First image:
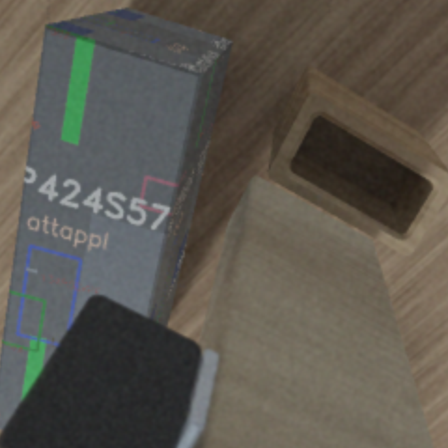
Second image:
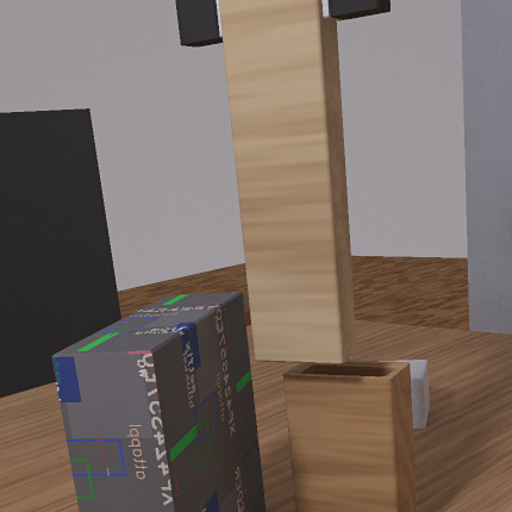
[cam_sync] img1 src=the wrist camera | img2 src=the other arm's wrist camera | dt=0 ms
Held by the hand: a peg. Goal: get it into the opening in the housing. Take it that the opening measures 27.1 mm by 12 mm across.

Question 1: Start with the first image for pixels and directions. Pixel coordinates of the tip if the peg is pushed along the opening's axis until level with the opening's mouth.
[301, 225]

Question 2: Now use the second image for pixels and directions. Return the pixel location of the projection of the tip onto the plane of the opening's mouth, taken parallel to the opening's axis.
[307, 381]

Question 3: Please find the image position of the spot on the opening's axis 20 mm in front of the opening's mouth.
[341, 300]

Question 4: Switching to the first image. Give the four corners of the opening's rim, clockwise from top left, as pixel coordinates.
[317, 114], [436, 185], [404, 237], [286, 170]

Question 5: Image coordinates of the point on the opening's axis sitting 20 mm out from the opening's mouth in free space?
[369, 202]

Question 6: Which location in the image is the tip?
[301, 234]

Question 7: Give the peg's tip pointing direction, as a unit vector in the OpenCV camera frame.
[-0.03, -0.47, 0.88]

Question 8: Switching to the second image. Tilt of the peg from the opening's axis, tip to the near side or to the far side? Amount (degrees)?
0°

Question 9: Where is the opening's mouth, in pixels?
[346, 368]

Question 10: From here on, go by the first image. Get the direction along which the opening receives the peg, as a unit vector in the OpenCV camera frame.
[-0.02, -0.47, 0.88]

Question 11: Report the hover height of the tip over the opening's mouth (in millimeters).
6.7

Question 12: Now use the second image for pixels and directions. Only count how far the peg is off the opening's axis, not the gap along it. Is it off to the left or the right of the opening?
left

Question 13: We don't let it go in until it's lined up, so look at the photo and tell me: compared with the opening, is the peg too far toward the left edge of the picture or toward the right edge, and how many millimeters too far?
Toward the left edge, 11.2 mm

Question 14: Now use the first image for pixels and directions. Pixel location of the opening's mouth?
[362, 178]

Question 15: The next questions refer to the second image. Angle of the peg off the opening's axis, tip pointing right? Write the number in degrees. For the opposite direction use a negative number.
0

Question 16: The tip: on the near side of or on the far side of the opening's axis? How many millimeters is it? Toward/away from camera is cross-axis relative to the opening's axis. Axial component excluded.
10.2 mm to the near side

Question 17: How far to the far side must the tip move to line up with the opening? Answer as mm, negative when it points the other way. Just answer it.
10.2

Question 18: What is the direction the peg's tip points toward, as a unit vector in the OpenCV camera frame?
[0.09, 0.95, 0.30]

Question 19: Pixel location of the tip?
[305, 358]

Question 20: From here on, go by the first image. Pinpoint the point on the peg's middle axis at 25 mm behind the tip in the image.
[302, 275]

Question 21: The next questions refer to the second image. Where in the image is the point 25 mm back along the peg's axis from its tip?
[298, 268]
